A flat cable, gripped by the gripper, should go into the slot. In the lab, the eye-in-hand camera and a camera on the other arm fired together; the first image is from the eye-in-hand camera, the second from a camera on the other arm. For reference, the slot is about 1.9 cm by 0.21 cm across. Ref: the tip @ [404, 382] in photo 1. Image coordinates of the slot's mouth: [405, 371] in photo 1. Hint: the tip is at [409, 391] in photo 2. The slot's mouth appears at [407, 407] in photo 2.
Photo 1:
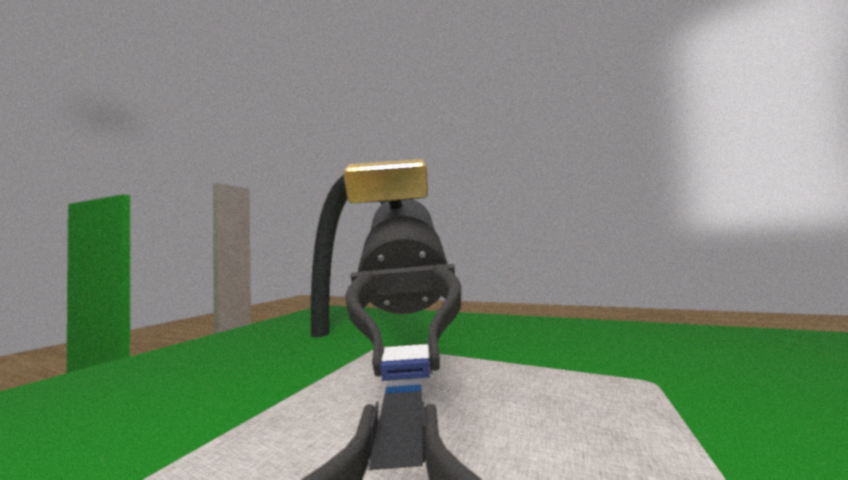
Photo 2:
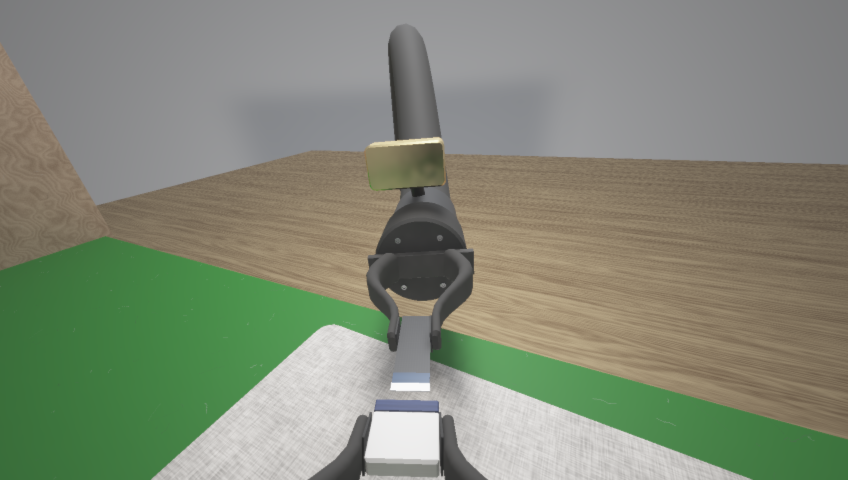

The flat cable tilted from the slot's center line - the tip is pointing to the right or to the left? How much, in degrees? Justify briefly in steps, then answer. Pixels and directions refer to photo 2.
Tip at [409, 391]
50 mm back along its center line: [416, 320]
If it were straight, that would be at [416, 320]
The difference has a component of 0.0 px to the right
At about 1.64 px/mm, that's 0.0 / 1.64 = 0.0 mm
Its rear end leans asin(0.0 / 50) = 0° that way
Final answer: 0°

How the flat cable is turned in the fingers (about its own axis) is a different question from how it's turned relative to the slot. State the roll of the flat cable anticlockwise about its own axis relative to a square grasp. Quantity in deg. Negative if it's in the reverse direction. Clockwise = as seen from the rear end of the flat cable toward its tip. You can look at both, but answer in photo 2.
4

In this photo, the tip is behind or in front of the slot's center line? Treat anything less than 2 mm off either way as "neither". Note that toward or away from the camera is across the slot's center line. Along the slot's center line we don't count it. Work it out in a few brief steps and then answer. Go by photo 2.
Photo 2: tip at [409, 391], slot at [407, 407]
Photo 1: tip at [404, 382], slot at [405, 371]
Let g be the gap along the axis, d the offset away from photo 2's camera, and s the offset to the right in photo 2
s ≈ 0.3 mm
In photo 2 it looks 6.3 mm out along the axis: 0.8 g - 0.6 d = 6.3
In photo 1 it looks 4.9 mm out along the axis: 0.44 g + 0.87 d + 0.24 s = 4.9
Solving: g = 8.7 mm, d = 1.1 mm
Final answer: neither

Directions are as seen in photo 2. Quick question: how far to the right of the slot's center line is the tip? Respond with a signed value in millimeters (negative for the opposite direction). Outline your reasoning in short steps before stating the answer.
Tip at [409, 391], slot at [407, 407]
Gap along the axis ≈ 8.8 mm
Pushed straight in, it lands at [408, 409]
Its miss has a component of 0.8 px to the right
Scale that way ≈ 2.36 px/mm
Offset = 0.8 / 2.36 = 0.3 mm
Final answer: 0.3
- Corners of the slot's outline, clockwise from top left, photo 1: [387, 370], [422, 368], [423, 372], [387, 374]
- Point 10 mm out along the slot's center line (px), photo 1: [404, 380]
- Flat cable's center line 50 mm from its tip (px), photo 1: [396, 458]
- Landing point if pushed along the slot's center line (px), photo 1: [405, 373]
